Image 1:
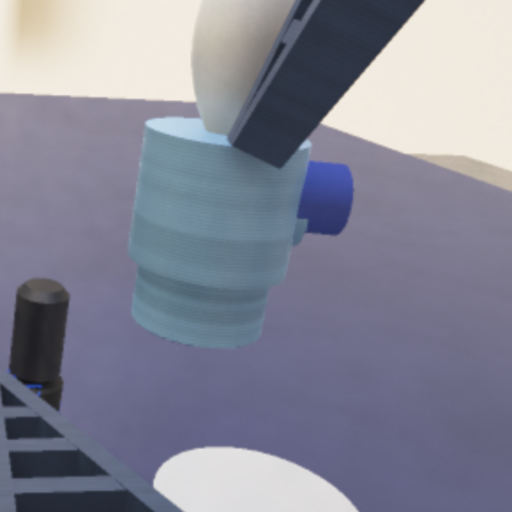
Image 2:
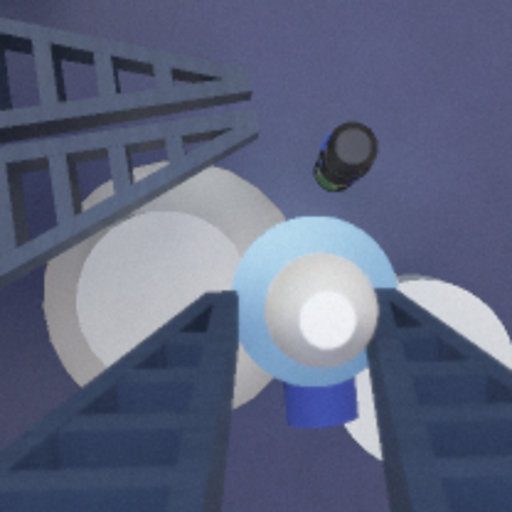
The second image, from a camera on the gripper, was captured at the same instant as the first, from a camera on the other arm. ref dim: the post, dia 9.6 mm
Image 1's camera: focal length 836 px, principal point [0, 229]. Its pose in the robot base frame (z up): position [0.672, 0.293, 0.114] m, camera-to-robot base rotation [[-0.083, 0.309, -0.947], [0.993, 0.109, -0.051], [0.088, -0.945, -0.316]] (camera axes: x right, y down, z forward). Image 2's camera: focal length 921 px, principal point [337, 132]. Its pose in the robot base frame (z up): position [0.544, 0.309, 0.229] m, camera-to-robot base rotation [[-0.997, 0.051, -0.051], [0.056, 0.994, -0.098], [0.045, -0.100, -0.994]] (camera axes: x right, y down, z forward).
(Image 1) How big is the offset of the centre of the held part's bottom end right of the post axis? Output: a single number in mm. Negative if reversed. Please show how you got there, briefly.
Lower end at [194, 322], post at [44, 285]
Gap along the axis ≈ 0.5 mm
Pushed straight on, it lands at [194, 324]
Its miss has a component of 154.0 px right
Scale that way ≈ 5.85 px/mm
Offset = 154.0 / 5.85 = 26.3 mm
Answer: 26.3

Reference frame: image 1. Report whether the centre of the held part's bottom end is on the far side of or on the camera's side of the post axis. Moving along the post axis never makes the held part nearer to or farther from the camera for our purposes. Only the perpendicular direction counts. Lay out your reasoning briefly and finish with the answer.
Lower end at [194, 322], post at [44, 285]
Gap along the axis ≈ 0.5 mm
Pushed straight on, it lands at [194, 324]
Its miss has a component of 16.6 px towards the camera
Scale that way ≈ 2.22 px/mm
Offset = 16.6 / 2.22 = 7.5 mm
Answer: Camera's side

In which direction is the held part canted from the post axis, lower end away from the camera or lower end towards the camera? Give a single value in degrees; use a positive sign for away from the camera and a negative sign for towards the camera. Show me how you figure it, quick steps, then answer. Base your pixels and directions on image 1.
If it were straight, the held part would be seen about 67° from end-on
It's seen about 69° from end-on
Its top leans 69 - 67 = 2° away from the camera, so its lower end points towards the camera
Answer: -2
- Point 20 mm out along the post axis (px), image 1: [56, 177]
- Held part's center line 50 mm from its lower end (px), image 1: [247, 12]
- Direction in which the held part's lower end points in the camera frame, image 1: [-0.09, 0.95, 0.29]
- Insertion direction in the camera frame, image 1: [-0.09, 0.94, 0.32]
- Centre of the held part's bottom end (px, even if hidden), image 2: [306, 287]
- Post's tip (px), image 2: [353, 146]
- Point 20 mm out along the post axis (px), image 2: [360, 136]
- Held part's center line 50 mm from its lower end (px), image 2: [322, 311]
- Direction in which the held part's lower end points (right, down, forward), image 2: [-0.08, 0.10, 0.99]
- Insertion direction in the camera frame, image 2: [-0.05, 0.10, 0.99]
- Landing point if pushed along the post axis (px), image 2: [306, 286]
